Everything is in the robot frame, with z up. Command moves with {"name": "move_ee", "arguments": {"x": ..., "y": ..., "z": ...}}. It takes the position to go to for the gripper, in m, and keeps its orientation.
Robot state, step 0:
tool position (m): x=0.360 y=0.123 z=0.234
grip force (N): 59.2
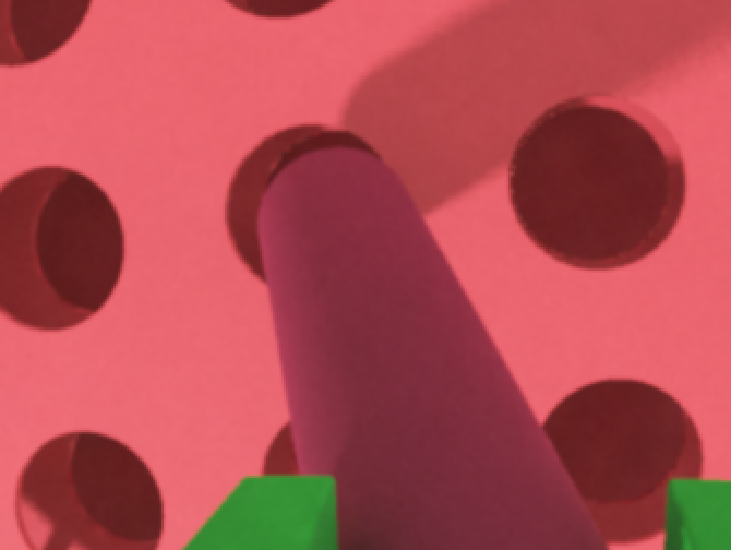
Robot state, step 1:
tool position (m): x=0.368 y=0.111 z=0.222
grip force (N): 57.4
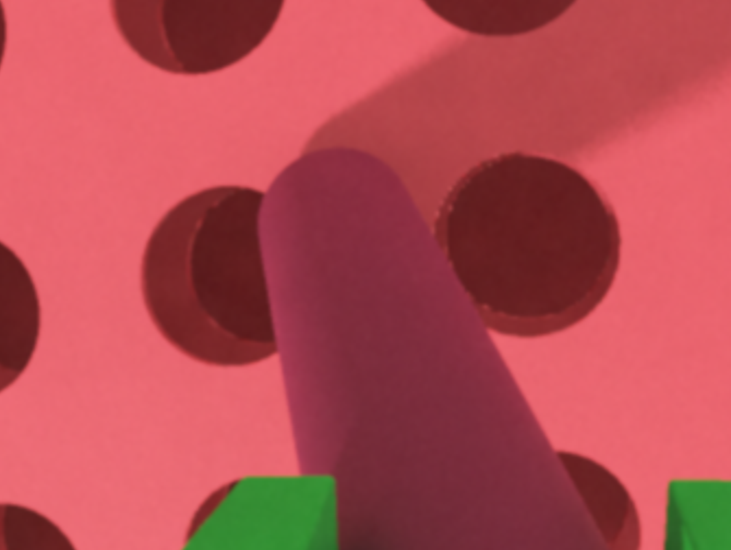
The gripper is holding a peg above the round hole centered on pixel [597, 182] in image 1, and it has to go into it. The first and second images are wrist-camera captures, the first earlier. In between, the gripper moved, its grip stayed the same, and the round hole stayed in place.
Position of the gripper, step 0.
x=0.360 y=0.123 z=0.234

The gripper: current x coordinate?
0.368

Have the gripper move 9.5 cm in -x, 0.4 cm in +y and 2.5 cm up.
{"name": "move_ee", "arguments": {"x": 0.273, "y": 0.115, "z": 0.247}}
